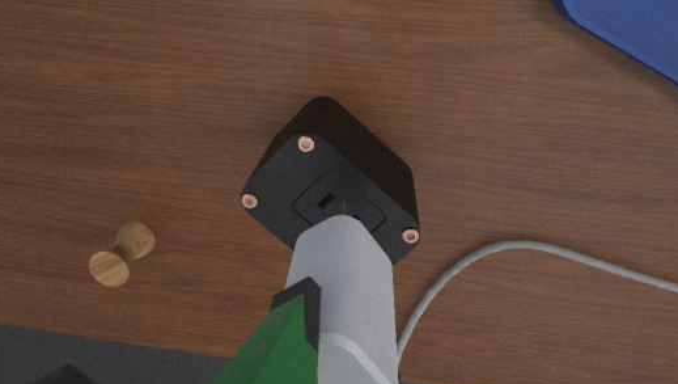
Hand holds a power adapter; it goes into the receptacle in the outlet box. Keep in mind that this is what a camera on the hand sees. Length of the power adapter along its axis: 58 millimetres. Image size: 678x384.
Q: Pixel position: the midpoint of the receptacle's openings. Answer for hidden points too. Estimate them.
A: (338, 212)
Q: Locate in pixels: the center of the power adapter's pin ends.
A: (347, 219)
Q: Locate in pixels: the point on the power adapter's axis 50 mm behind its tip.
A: (335, 356)
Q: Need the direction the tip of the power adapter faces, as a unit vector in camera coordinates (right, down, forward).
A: [0.08, -0.34, 0.94]
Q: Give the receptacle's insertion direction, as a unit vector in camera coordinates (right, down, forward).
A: [0.10, -0.28, 0.95]
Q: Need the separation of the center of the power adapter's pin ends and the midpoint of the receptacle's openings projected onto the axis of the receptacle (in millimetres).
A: 12 mm
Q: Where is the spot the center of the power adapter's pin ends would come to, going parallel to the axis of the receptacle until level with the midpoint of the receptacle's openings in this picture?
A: (350, 200)
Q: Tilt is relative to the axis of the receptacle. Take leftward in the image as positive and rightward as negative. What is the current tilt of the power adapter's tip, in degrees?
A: 2°
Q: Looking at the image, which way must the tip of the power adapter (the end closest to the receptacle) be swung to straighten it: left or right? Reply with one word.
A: right
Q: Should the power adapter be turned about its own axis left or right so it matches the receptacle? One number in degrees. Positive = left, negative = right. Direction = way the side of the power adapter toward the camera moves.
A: 13
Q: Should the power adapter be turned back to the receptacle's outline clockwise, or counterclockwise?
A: counterclockwise
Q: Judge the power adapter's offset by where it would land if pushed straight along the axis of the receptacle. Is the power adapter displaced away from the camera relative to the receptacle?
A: No
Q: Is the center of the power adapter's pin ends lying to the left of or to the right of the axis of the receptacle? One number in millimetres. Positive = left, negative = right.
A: -4
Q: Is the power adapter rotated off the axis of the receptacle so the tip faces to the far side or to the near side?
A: Near side
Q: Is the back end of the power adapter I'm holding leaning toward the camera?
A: No.
